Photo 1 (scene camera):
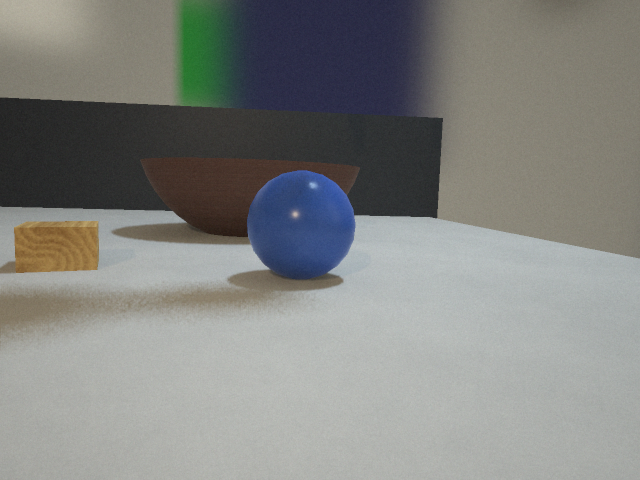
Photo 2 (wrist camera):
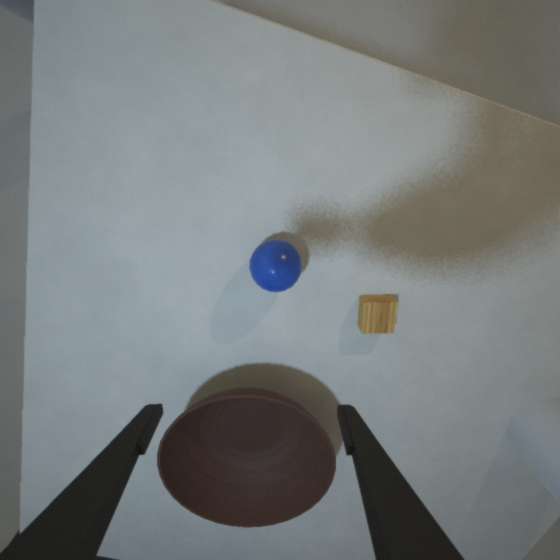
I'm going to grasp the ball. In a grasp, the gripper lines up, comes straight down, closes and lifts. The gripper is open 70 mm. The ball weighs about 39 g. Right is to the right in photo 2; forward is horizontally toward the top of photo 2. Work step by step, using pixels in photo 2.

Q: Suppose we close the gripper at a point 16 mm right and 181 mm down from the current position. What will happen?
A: Open fingertips: (245, 267) and (320, 268)
Their height above the table: 30 mm
Way in: clear.
The fingers overlap it by 20 mm from their tips.
Width at the pads: 48 mm
Once gripped, the pads press on it about 10° from head-on.
Weight: about 39 g
Center of mass: (275, 265), 2 mm horizontally from the middle of where it's gripped
The pads can hold that.
Answer: It's held firmly, and lifts cleanly.
